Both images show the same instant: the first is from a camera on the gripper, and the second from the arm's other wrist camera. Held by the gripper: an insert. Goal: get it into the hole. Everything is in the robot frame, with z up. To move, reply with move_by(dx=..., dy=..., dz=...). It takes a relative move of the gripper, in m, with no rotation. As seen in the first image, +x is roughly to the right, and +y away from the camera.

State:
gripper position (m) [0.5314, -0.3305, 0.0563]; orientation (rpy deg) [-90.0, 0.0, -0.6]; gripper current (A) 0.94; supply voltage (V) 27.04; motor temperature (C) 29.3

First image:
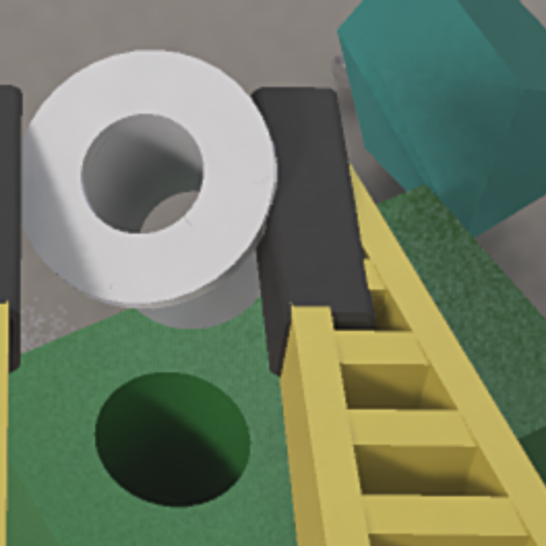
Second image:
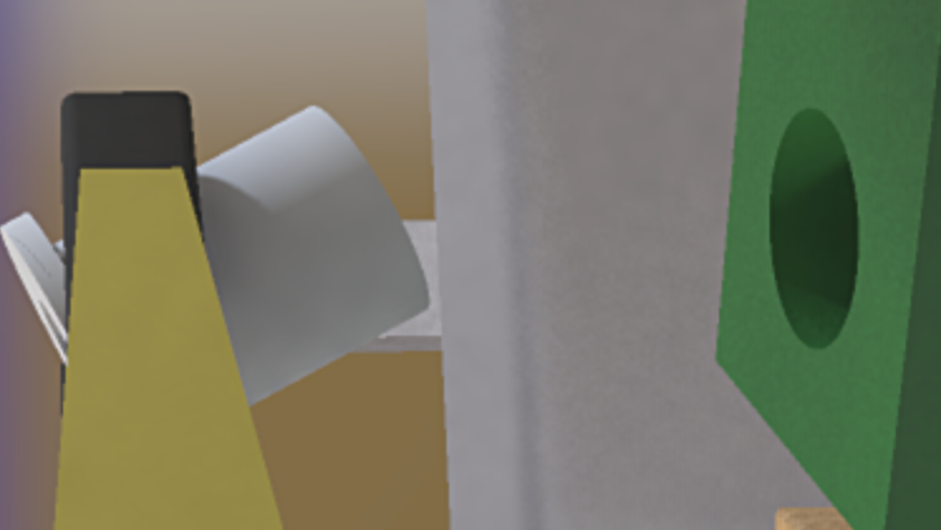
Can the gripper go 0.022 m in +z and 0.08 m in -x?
move_by(dx=-0.0800, dy=0.0000, dz=0.0220)
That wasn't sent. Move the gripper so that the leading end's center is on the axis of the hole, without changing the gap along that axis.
move_by(dx=-0.0001, dy=-0.0023, dz=0.0000)
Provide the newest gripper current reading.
0.94 A
